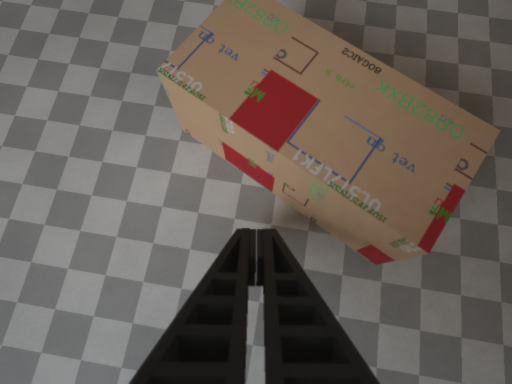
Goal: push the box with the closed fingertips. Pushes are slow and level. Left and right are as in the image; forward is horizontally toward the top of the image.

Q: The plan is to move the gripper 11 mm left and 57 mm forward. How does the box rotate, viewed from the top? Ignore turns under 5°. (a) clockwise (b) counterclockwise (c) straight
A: a

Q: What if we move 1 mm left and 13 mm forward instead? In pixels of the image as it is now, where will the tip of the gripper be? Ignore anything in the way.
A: (254, 207)
